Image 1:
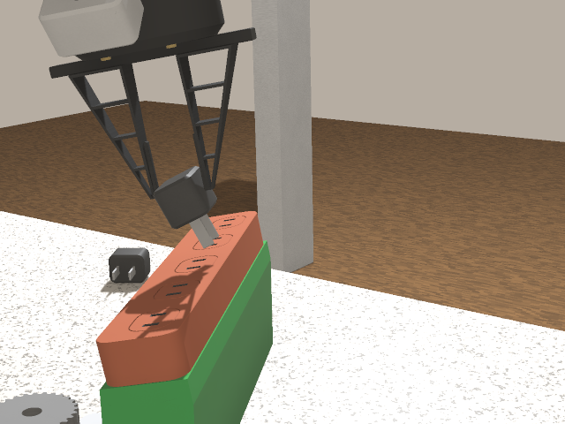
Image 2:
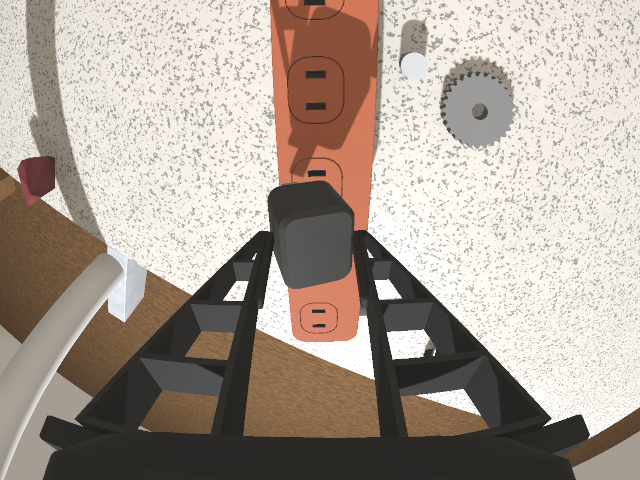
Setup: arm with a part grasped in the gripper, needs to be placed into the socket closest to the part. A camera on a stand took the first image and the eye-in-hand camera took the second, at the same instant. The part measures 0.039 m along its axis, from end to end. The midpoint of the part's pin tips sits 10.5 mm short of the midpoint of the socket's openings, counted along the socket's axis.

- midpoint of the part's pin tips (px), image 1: (211, 242)
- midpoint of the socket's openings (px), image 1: (196, 263)
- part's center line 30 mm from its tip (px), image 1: (183, 193)
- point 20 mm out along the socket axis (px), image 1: (188, 228)
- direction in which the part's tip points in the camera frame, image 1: [0.48, 0.86, 0.19]
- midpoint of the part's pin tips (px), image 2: (289, 198)
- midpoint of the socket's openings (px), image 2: (317, 187)
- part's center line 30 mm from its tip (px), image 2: (311, 236)
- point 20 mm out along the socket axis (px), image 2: (317, 209)
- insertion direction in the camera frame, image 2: [-0.01, -0.55, 0.83]
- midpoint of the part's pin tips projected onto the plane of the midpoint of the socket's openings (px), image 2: (291, 187)
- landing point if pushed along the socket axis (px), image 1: (215, 261)

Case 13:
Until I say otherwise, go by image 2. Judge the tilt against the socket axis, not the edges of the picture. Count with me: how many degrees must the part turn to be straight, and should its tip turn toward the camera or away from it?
3 degrees, toward the camera.

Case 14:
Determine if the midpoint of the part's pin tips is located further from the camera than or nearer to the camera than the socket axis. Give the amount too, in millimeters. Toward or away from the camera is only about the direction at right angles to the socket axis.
further, 1.2 mm

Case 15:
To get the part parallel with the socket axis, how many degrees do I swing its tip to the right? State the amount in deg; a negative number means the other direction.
17

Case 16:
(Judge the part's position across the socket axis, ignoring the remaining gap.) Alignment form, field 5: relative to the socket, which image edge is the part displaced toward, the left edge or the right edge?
Left edge
